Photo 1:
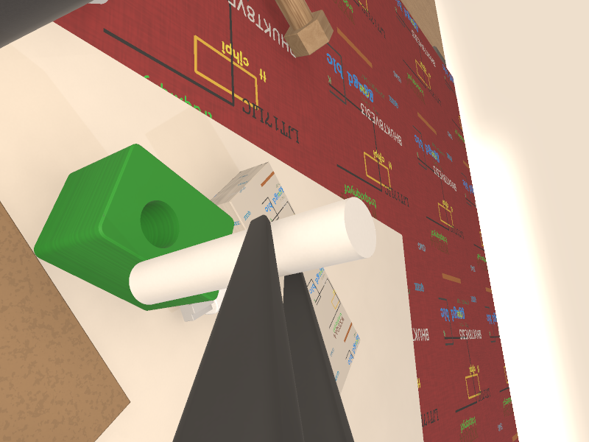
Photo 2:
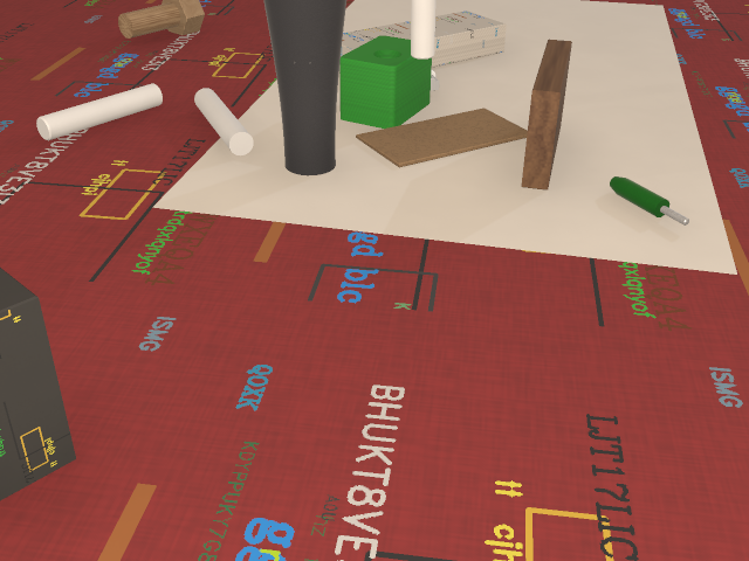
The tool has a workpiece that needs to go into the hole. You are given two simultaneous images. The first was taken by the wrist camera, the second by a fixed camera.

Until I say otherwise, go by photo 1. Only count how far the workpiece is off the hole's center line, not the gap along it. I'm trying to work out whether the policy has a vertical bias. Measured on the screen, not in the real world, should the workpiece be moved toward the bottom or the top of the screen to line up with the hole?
Top
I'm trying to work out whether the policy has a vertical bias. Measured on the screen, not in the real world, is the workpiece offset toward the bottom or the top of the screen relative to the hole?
Bottom
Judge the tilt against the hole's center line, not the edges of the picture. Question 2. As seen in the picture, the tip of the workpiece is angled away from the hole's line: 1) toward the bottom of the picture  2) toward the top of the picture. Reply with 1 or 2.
1
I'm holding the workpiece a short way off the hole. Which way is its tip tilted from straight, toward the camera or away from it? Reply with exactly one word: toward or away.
away
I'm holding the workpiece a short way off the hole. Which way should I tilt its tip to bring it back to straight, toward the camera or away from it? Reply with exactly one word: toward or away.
toward
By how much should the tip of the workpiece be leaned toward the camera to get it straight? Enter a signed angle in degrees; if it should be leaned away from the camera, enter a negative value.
2.5°
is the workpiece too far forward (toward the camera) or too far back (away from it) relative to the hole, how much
too far forward, 16 mm
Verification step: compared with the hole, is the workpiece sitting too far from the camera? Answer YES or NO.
NO
